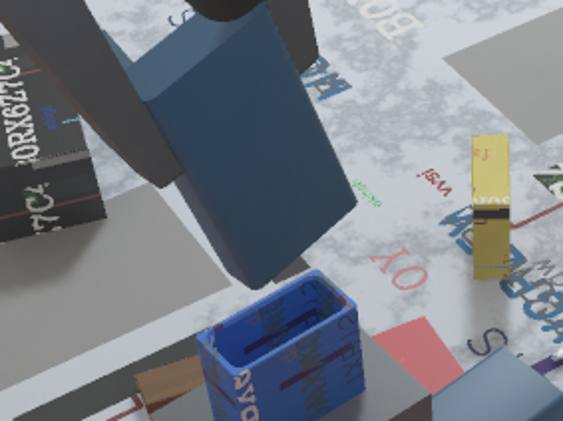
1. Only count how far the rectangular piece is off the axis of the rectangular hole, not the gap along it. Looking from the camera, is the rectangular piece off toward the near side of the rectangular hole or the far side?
Near side

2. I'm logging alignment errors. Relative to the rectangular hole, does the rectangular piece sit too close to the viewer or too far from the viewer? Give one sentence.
It sits too close to the viewer.

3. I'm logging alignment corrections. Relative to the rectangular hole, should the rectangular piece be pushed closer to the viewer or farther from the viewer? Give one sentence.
It should be pushed farther from the viewer.

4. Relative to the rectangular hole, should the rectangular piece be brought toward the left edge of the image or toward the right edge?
It should be brought toward the left edge.

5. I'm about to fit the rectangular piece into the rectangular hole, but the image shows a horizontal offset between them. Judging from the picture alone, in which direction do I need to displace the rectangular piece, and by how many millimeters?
Left, 8.1 mm.

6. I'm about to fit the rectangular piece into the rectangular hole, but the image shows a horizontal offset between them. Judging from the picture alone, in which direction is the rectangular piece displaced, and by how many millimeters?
Right, 8.1 mm.

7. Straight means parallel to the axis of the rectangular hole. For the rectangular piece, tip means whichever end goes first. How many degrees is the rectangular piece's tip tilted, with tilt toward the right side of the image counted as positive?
15°

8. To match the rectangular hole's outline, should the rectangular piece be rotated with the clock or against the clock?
with

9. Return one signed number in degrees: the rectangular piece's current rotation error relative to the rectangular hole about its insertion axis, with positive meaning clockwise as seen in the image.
-4

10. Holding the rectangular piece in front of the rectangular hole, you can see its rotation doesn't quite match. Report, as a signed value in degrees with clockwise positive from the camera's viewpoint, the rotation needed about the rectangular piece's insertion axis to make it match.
+4 degrees
